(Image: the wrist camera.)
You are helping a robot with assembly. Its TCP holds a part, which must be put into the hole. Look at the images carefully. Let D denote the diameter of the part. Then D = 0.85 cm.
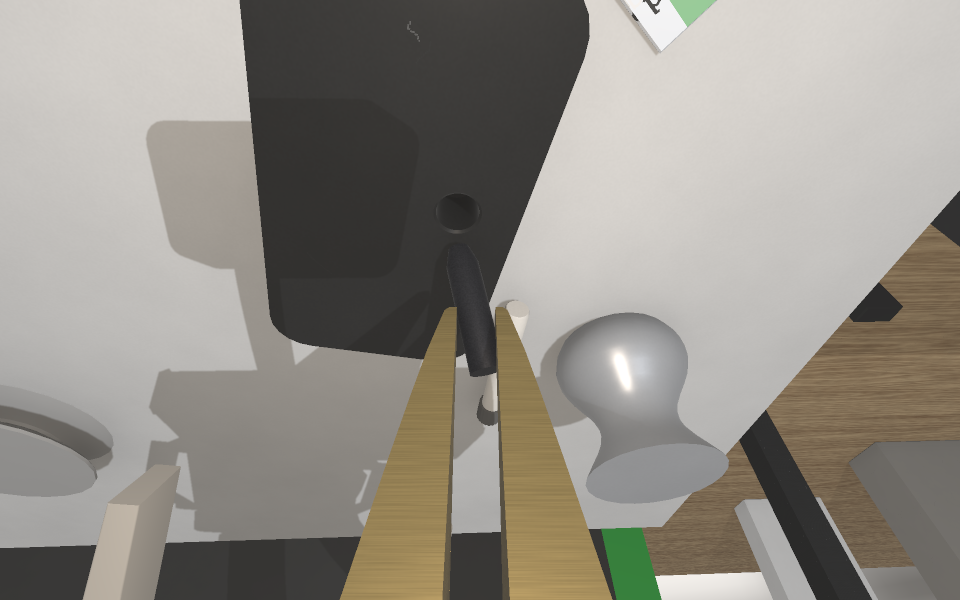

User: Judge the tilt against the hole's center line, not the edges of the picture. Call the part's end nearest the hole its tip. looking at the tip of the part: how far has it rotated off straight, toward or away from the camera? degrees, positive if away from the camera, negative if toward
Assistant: -22.8°

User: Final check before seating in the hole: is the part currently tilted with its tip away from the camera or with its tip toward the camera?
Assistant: It is tilted with its tip 22.8° toward the camera.

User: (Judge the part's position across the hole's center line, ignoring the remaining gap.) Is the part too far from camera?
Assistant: Yes

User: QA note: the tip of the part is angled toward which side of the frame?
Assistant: Left
